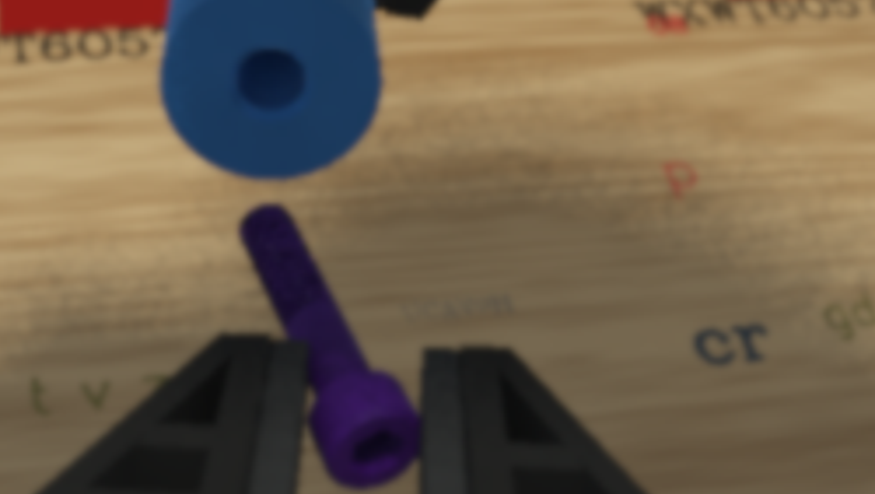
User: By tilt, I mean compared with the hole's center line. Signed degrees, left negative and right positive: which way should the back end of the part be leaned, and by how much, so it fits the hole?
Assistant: -17.1°
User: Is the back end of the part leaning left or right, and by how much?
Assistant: Right, 17.1°
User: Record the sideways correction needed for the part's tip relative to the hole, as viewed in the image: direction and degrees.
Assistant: Right, 17.1°
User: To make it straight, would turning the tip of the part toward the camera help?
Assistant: No
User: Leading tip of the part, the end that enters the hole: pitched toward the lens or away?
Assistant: Toward the lens
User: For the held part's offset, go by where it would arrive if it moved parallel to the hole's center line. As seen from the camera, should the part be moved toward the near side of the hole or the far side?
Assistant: near
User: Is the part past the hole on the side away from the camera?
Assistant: Yes
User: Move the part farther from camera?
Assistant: No
